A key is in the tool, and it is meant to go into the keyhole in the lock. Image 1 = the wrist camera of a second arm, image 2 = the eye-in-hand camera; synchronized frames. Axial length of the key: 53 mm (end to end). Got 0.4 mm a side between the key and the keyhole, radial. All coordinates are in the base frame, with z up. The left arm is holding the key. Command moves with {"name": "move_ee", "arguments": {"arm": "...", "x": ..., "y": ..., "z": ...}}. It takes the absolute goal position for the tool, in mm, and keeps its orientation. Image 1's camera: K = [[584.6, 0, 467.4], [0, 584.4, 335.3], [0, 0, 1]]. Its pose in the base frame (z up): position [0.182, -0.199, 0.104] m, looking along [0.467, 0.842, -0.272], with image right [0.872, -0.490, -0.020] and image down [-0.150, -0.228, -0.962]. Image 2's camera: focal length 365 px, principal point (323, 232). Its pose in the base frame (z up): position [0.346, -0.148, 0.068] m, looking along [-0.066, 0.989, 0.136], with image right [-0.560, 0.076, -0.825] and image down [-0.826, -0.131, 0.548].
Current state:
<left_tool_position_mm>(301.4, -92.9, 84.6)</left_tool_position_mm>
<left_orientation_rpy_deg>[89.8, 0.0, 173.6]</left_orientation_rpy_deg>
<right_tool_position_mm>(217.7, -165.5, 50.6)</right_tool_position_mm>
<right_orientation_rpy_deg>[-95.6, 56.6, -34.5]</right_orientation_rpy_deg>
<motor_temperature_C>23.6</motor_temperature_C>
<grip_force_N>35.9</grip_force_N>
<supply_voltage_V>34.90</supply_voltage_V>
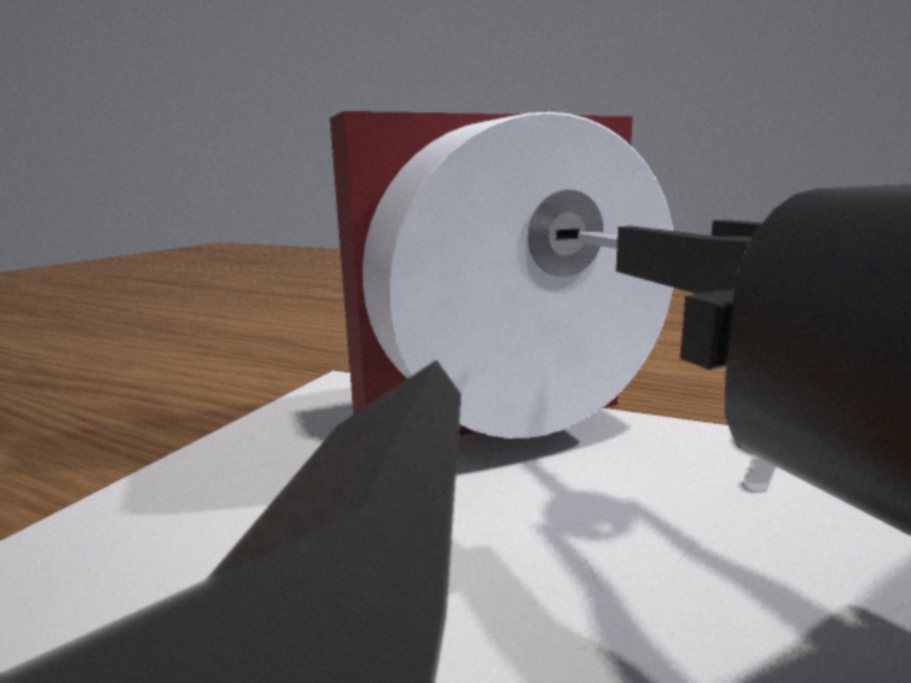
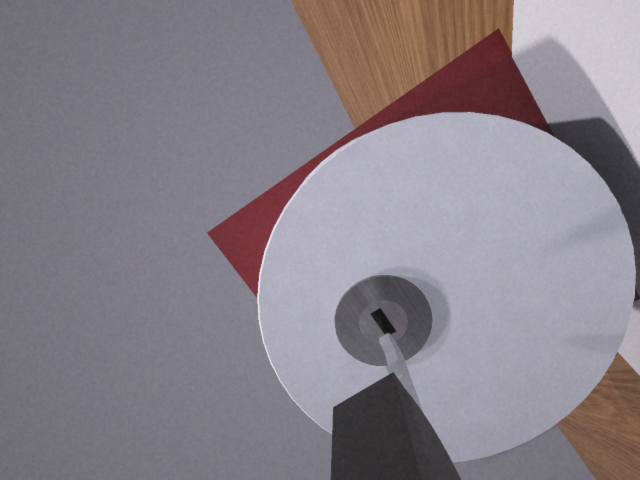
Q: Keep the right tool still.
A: {"name": "move_ee", "arguments": {"arm": "right", "x": 217.7, "y": -165.5, "z": 50.6}}
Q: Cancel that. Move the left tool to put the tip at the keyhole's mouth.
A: {"name": "move_ee", "arguments": {"arm": "left", "x": 302.4, "y": -83.2, "z": 84.4}}
